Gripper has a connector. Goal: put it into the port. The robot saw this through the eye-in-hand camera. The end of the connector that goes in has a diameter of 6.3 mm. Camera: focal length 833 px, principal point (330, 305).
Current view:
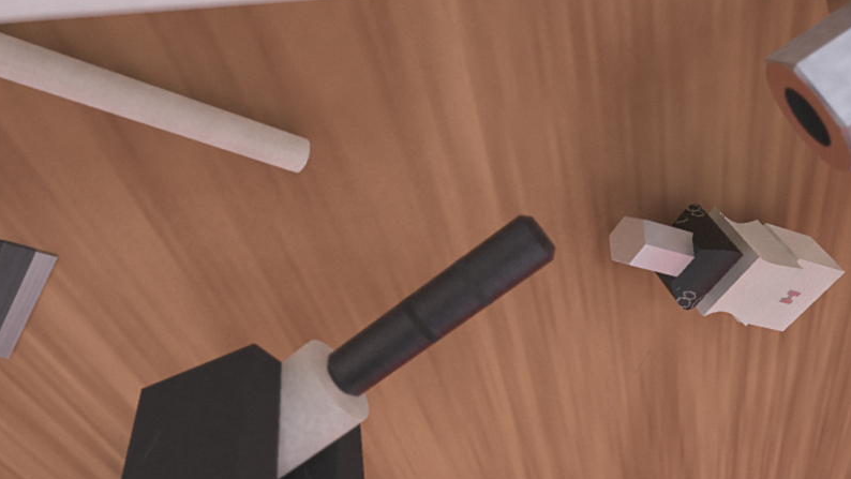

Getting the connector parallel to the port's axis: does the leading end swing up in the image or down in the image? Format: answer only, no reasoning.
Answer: down
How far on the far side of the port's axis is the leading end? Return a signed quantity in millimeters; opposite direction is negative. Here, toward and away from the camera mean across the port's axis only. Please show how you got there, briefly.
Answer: Leading end at (543, 232), port at (807, 117)
Gap along the axis ≈ 27.1 mm
Pushed straight in, it lands at (771, 81)
Its miss has a component of 8.4 px farther from the camera
Scale that way ≈ 2.82 px/mm
Offset = 8.4 / 2.82 = 3.0 mm
So: 3.0
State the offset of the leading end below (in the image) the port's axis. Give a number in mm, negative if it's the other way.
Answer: -4.9
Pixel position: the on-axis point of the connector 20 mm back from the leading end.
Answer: (402, 333)
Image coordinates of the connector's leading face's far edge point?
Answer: (544, 231)
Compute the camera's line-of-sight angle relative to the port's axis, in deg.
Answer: 76
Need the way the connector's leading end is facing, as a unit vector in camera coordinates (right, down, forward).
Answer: [0.76, -0.57, -0.30]
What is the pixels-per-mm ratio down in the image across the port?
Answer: 10.2
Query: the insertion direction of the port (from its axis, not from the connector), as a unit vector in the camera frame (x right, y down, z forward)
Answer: [0.79, -0.54, -0.29]
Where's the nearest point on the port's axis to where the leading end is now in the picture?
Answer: (568, 269)
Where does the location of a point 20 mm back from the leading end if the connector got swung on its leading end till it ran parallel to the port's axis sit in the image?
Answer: (398, 328)
